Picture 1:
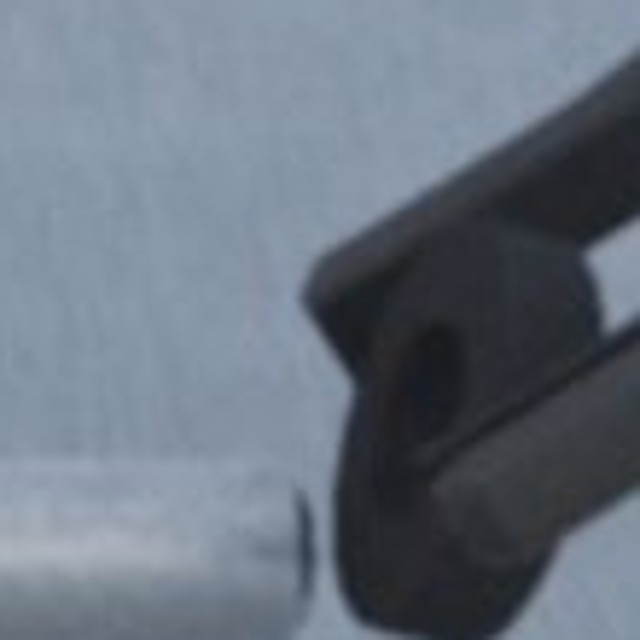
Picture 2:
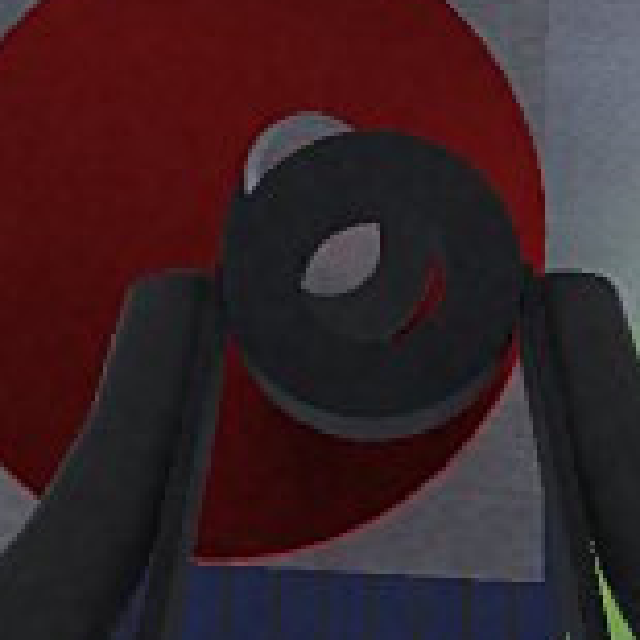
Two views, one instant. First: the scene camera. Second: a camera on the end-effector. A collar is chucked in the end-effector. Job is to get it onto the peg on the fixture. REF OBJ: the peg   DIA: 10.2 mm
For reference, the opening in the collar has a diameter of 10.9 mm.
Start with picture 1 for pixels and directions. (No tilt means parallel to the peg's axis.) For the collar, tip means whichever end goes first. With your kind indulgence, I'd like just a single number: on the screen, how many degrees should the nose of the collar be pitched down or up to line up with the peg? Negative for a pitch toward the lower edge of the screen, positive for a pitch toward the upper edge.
-13°

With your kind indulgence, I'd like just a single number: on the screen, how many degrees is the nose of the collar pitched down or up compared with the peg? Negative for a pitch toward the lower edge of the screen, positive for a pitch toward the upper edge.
+13°

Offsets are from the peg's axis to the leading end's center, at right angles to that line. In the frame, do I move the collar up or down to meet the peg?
down

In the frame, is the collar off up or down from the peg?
up

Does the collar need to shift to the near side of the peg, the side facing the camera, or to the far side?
far

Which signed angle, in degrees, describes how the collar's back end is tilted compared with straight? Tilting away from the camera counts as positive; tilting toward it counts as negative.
+5°
